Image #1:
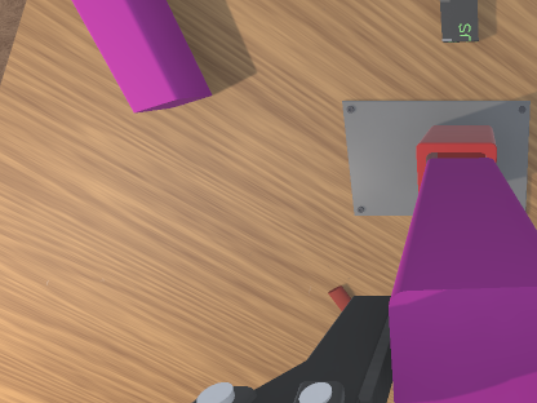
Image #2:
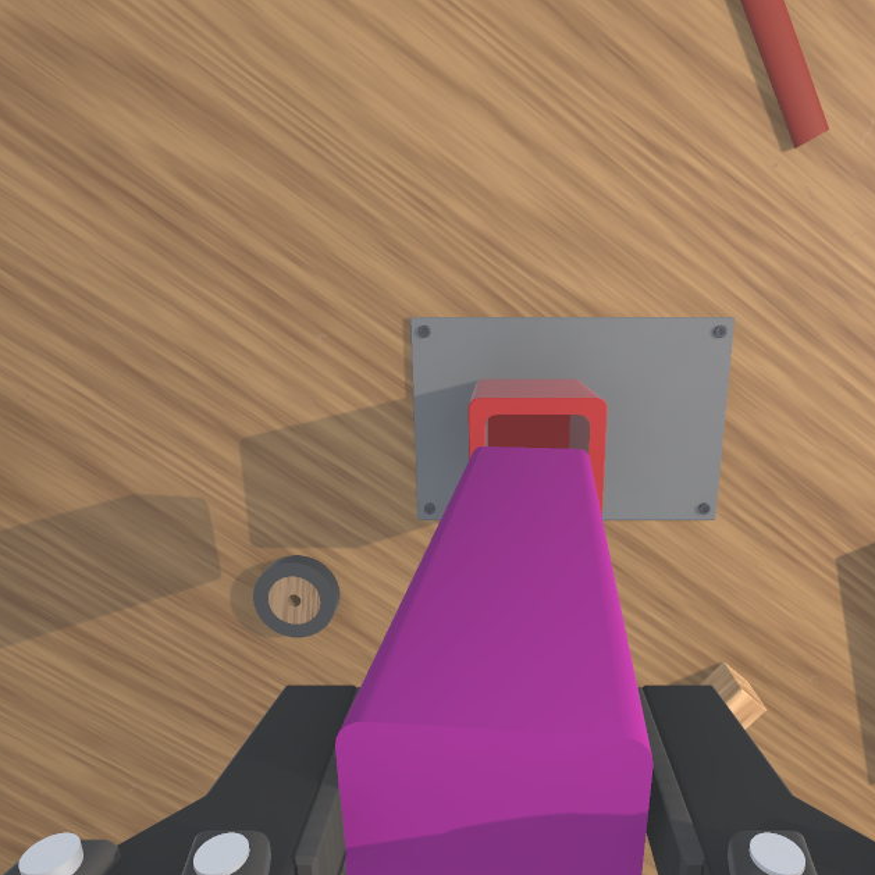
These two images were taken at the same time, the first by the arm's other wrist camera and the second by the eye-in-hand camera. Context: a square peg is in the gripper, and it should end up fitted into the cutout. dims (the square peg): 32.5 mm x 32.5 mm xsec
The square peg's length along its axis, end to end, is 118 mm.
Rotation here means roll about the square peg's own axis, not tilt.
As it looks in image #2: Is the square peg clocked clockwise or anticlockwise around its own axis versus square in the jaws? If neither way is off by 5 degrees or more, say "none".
none
